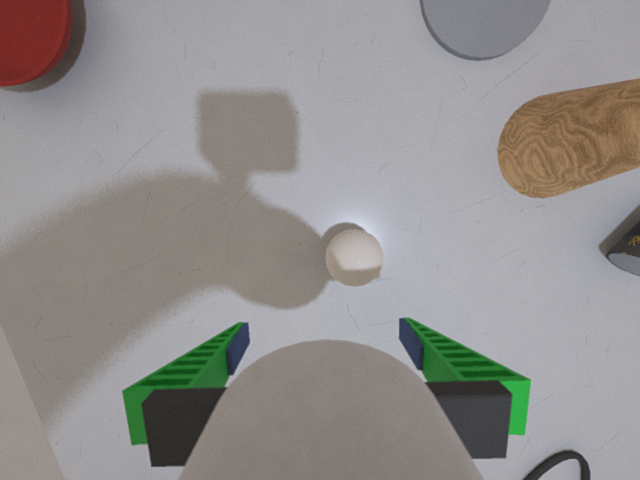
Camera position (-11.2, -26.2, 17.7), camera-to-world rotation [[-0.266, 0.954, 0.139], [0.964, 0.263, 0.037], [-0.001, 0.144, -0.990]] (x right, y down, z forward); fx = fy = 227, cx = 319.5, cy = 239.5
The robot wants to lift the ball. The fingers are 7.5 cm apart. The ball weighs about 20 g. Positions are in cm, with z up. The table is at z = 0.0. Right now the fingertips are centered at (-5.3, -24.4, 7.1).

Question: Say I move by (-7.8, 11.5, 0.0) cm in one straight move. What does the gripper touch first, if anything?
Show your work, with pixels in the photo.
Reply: Path of the gripper's tip: (323, 330) to (601, 243)
Height above the table: 7.1 cm to 7.1 cm
Nothing is in the way.
Answer: Nothing
